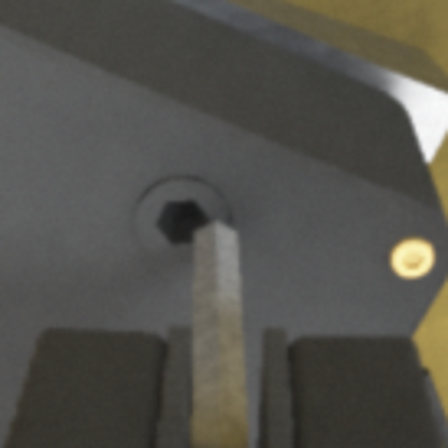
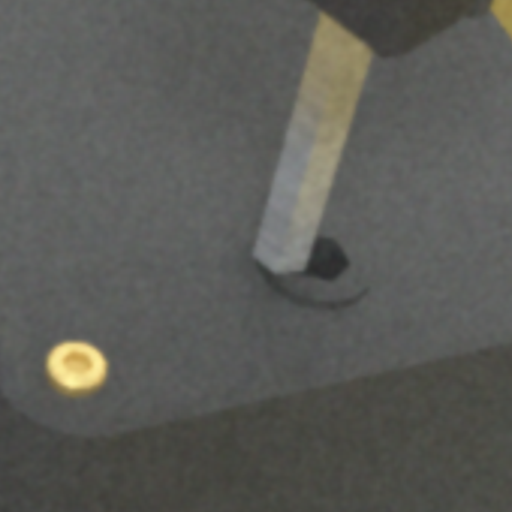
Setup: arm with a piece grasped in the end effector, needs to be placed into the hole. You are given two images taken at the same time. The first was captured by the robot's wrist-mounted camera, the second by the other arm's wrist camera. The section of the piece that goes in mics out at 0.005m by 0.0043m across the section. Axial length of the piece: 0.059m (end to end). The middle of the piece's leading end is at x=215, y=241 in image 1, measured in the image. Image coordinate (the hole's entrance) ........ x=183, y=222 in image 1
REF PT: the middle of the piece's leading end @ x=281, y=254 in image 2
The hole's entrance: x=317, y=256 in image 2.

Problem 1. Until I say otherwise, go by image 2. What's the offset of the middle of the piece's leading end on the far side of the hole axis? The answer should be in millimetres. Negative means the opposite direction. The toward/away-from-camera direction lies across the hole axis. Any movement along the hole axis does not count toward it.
-2.3
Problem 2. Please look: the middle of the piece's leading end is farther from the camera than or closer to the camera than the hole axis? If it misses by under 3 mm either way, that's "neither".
neither
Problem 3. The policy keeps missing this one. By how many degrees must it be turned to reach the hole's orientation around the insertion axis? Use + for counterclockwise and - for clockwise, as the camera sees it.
-23°
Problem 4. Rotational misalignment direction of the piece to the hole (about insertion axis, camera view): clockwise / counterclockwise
counterclockwise
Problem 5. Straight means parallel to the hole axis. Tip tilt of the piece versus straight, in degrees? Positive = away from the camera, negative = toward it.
+2°
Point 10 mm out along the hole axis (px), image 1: x=177, y=268
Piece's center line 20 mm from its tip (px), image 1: x=217, y=343
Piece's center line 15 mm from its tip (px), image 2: x=319, y=123
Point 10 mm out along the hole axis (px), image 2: x=346, y=170
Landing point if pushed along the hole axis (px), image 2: x=277, y=264
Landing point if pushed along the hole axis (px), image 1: x=215, y=236
